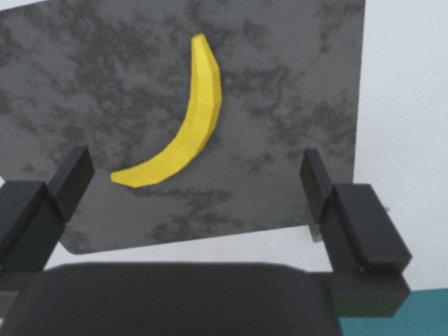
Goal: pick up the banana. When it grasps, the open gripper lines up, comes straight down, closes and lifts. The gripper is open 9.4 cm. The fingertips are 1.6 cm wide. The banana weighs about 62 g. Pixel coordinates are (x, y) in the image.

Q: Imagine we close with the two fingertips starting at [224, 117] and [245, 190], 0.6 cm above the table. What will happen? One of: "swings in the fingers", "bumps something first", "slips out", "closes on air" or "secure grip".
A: bumps something first
